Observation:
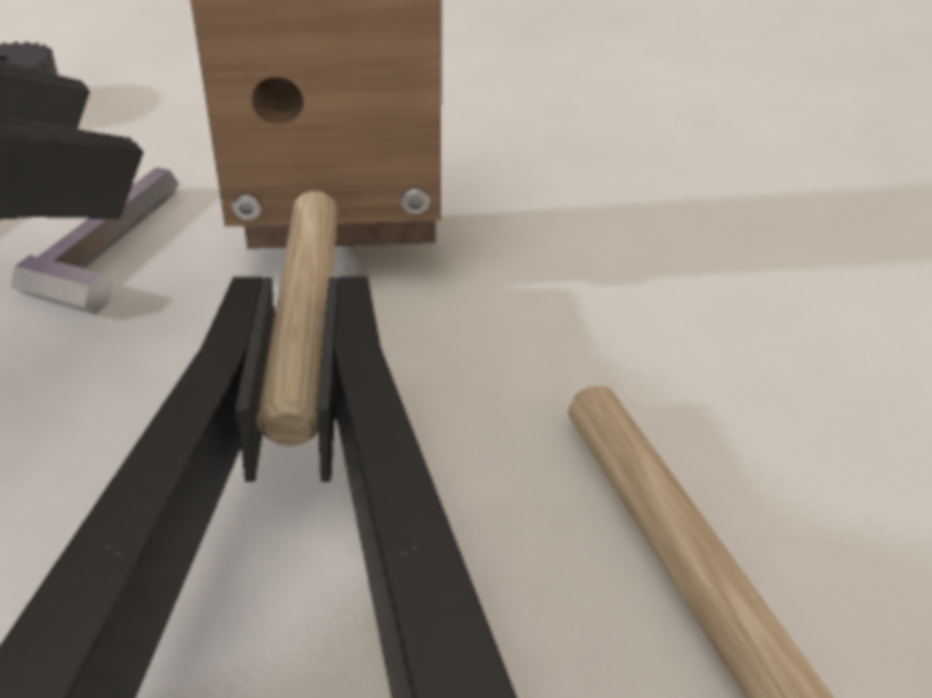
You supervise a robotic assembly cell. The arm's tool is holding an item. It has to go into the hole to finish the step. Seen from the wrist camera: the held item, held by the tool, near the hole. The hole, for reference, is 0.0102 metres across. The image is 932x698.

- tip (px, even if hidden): (315, 207)
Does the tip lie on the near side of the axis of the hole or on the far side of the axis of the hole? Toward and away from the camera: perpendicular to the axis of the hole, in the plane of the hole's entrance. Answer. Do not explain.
far side
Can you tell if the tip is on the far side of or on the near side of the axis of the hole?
far side
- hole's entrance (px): (277, 101)
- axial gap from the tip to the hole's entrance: 2.7 mm
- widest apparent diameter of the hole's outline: 53 px
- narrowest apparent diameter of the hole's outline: 47 px
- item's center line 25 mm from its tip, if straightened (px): (306, 283)
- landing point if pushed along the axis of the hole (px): (316, 200)
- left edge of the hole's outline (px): (251, 96)
